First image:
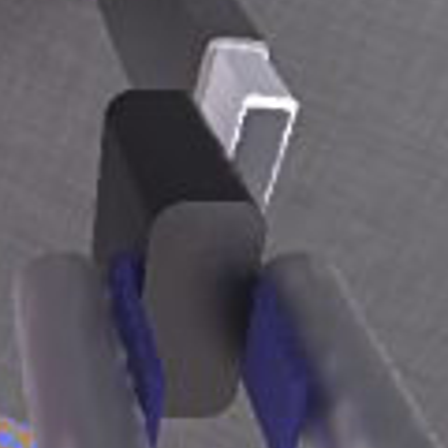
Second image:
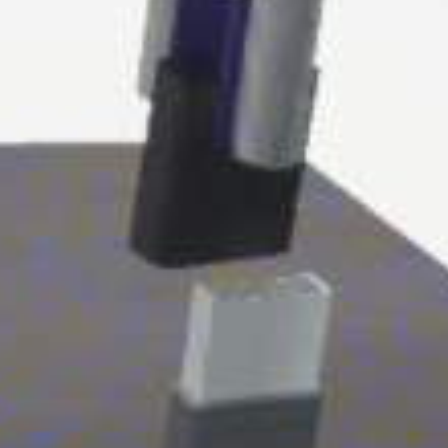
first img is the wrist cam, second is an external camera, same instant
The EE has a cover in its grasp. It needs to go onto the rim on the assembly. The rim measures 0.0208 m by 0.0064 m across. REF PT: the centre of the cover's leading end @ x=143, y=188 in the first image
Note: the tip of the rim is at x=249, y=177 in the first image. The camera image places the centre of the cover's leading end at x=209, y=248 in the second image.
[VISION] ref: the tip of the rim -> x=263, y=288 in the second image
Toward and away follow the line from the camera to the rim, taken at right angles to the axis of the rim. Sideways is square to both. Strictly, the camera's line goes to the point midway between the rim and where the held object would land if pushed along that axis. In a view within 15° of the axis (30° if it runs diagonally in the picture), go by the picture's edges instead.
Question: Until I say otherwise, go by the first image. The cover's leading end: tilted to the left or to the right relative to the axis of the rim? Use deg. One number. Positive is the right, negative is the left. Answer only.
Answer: -1
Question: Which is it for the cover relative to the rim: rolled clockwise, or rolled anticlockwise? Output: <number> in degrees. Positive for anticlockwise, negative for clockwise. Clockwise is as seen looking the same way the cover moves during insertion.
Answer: +7
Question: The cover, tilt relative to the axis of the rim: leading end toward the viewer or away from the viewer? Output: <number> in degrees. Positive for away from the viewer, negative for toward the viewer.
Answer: 0
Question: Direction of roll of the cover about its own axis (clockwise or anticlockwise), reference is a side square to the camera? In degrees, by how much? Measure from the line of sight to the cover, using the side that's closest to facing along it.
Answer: clockwise, 26 degrees
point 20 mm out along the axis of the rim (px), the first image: x=291, y=257
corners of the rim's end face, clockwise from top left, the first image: x=246, y=94, x=299, y=100, x=251, y=253, x=202, y=248
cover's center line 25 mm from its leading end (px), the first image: x=186, y=292
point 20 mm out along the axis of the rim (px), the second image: x=281, y=164
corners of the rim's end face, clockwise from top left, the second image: x=192, y=285, x=312, y=274, x=333, y=291, x=212, y=302
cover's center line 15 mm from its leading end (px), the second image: x=224, y=156
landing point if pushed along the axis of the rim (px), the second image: x=208, y=256
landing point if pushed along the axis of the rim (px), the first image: x=141, y=183
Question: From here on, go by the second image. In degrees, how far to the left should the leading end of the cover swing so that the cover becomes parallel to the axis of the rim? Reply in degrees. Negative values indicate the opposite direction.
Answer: -1
